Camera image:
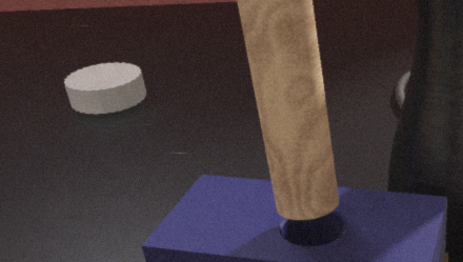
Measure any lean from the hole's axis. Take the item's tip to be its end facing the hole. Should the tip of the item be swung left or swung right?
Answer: It should be swung left.
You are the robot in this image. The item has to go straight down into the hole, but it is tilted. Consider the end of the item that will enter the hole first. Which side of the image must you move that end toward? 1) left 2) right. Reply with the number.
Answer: 1
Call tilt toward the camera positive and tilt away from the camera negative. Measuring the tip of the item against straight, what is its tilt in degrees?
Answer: +5°
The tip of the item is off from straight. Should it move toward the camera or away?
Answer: away
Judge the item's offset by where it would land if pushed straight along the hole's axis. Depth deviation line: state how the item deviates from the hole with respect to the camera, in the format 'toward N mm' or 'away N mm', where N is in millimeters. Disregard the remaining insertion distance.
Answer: away 1.1 mm
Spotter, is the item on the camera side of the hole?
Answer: No
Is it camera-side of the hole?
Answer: No.
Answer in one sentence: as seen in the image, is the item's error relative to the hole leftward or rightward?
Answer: Its error is leftward.
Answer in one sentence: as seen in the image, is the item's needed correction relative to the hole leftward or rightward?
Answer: Its needed correction is rightward.
